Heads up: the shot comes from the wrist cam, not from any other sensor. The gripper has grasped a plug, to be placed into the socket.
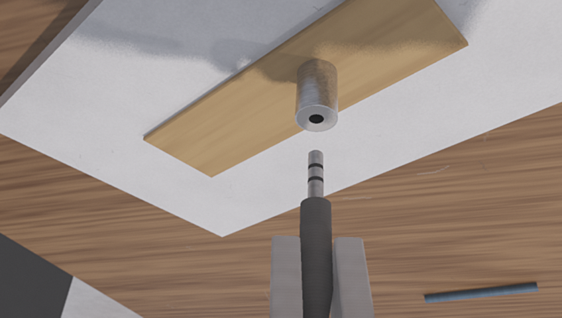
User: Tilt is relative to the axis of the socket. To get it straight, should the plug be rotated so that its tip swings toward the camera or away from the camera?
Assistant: Toward the camera
